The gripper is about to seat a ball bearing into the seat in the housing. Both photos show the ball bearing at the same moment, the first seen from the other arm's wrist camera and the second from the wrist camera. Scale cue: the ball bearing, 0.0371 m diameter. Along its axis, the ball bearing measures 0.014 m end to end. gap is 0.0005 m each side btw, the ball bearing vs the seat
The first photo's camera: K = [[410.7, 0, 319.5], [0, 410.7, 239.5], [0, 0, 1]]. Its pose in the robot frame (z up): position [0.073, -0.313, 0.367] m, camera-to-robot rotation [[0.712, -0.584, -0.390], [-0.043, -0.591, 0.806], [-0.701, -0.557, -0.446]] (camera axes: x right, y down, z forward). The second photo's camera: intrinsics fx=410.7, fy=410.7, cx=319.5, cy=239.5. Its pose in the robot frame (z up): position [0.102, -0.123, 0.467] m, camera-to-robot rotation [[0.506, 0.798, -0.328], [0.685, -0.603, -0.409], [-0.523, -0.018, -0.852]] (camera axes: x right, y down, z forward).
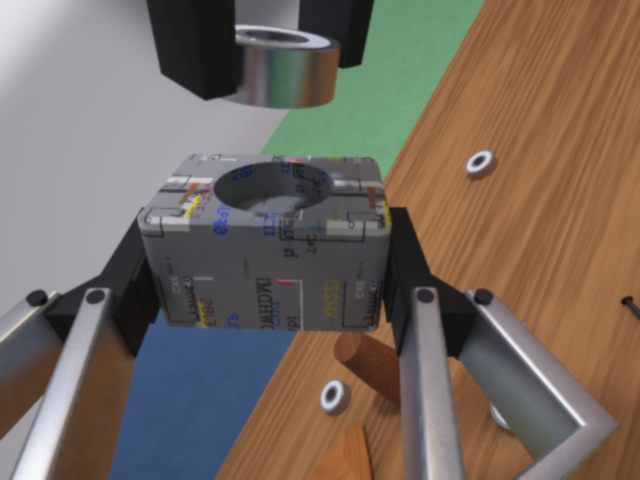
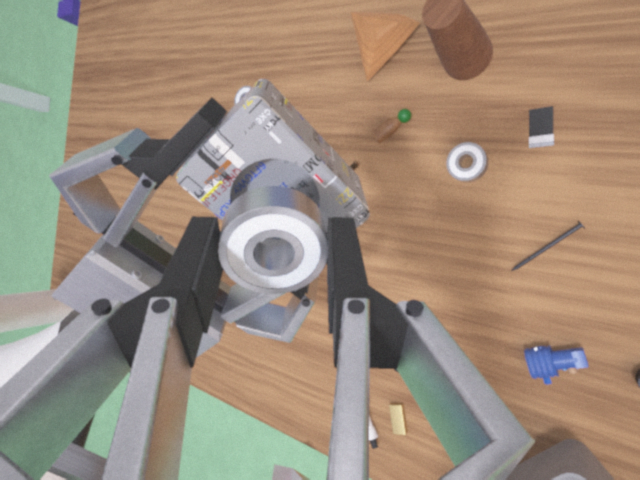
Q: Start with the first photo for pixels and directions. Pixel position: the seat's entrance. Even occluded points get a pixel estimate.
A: (274, 184)

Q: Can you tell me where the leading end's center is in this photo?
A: (269, 88)

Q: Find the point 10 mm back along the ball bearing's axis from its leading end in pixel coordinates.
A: (271, 50)

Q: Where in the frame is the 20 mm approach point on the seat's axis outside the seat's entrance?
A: (271, 121)

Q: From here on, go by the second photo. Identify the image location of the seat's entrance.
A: (275, 201)

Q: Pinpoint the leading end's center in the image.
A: (274, 231)

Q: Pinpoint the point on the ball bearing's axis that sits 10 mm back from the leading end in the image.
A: (274, 247)

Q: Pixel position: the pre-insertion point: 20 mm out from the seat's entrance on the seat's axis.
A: (271, 224)

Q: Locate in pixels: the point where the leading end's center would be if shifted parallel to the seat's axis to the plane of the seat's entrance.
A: (278, 197)

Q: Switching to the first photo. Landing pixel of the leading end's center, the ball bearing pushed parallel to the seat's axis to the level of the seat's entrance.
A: (274, 181)

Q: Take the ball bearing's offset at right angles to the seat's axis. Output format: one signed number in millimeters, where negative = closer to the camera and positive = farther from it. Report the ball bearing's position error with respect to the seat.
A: 2

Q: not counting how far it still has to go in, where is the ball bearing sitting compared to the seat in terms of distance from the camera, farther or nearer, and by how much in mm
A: farther, 2 mm

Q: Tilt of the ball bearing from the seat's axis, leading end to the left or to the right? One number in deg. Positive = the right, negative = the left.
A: -6

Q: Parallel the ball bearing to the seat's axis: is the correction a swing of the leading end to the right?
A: yes

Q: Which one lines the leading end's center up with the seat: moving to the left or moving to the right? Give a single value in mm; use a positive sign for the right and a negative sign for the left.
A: 0

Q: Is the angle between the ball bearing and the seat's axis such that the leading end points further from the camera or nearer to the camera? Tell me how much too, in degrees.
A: 2° further
